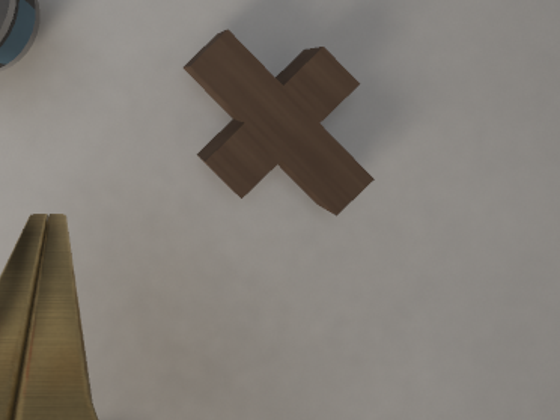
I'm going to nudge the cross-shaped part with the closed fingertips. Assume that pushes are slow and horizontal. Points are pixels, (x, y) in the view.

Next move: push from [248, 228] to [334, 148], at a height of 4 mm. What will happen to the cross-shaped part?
It slides, and turns counterclockwise by about 30° (seen from above).
